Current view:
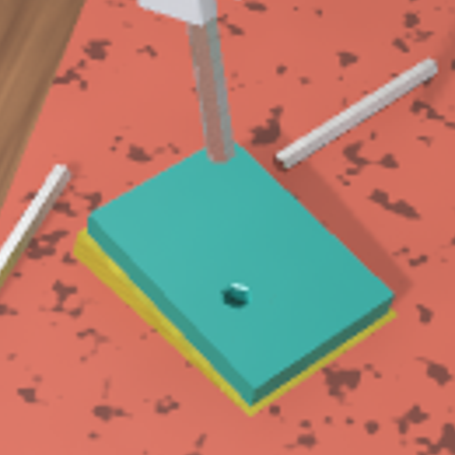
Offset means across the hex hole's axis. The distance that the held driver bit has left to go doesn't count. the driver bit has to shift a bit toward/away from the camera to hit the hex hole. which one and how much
away, 11.5 mm

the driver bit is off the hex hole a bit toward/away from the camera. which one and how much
toward, 11.5 mm

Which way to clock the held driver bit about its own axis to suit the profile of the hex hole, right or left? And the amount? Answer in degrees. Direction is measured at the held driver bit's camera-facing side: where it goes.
Can't tell exactly from this view: probably between 36 degrees left and 6 degrees right. A closer look or another angle would help.

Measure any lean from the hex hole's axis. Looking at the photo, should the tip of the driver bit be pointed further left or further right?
It should be pointed further left.

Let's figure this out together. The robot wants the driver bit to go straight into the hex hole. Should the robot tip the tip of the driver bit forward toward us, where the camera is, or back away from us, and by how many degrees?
Back away from us, 12 degrees.

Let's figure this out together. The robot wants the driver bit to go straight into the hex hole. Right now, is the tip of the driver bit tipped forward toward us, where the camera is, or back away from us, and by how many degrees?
Forward toward us, 12 degrees.

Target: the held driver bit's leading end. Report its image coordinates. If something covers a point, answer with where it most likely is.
(221, 156)

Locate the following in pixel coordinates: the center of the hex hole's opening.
(236, 296)

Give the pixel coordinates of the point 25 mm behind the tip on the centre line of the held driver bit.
(204, 43)

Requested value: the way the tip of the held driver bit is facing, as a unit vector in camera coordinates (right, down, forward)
[0.12, 0.71, 0.70]

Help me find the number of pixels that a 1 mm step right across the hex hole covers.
4.2

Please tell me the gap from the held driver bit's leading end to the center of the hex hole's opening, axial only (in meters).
0.0606 m

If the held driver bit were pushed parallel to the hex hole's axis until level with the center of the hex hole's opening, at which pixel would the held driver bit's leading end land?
(197, 330)

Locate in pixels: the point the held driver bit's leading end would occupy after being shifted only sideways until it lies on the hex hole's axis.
(267, 120)
